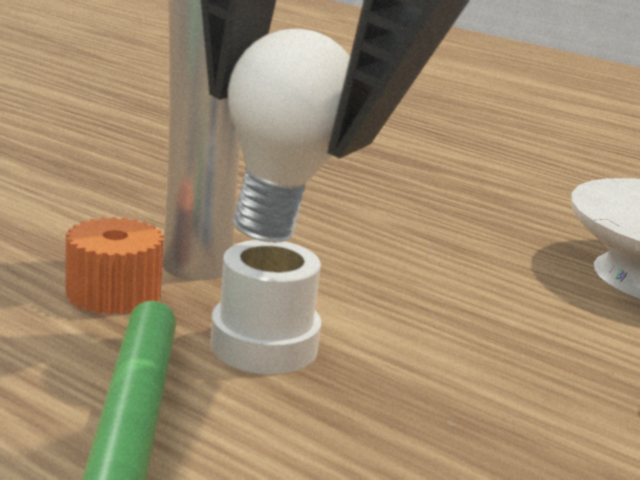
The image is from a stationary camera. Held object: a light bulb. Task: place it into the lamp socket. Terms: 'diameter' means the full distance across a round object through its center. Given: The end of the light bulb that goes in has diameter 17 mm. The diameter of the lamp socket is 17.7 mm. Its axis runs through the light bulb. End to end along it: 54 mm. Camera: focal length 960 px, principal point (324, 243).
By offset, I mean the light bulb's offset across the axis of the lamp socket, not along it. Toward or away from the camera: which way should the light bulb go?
Toward the camera
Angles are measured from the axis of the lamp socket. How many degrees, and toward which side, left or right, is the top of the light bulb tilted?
8 degrees, right
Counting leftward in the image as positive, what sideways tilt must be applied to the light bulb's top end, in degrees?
8°
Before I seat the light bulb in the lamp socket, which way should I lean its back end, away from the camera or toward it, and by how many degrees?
Away from the camera, by 2 degrees.
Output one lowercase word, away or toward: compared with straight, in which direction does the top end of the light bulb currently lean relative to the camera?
toward
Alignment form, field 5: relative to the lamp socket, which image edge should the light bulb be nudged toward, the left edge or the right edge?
Right edge
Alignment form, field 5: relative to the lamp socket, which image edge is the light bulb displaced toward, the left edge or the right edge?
Left edge
